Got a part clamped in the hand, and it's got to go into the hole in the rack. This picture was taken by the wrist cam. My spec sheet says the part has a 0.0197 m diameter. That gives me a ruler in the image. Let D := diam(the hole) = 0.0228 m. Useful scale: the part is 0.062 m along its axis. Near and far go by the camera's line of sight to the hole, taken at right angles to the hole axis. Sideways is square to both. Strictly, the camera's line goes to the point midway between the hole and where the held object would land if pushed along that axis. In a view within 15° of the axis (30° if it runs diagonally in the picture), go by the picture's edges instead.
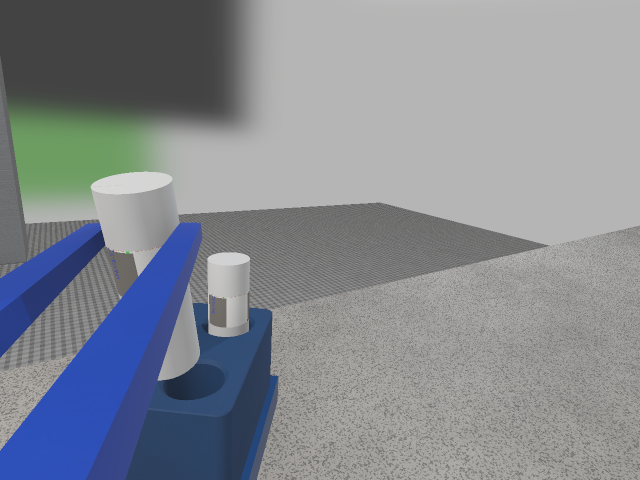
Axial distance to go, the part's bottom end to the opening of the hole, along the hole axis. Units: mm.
17 mm
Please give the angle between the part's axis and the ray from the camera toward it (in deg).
49
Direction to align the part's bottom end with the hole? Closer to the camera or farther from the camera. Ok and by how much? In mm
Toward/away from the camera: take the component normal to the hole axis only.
12 mm farther
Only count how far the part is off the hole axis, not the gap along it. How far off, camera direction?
12 mm too close to the camera.
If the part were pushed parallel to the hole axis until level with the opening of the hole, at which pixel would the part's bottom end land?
[172, 402]
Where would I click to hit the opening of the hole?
[194, 377]
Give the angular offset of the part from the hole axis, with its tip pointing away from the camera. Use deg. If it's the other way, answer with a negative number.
9
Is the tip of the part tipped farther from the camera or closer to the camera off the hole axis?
farther
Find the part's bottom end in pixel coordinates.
[170, 359]
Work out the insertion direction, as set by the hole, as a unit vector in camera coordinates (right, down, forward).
[-0.06, 0.96, 0.27]
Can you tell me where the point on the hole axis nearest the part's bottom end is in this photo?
[193, 338]
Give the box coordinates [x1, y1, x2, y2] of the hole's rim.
[162, 360, 224, 397]
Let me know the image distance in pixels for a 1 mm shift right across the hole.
2.7
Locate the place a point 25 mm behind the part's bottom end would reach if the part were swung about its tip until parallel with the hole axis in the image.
[166, 291]
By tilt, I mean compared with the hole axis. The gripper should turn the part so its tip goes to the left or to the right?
So the tip goes to the left.
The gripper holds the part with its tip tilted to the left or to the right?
The tip is tilted to the right.
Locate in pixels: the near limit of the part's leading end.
[170, 378]
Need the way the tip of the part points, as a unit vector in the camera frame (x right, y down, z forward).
[-0.02, 0.90, 0.44]
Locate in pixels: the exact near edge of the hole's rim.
[196, 396]
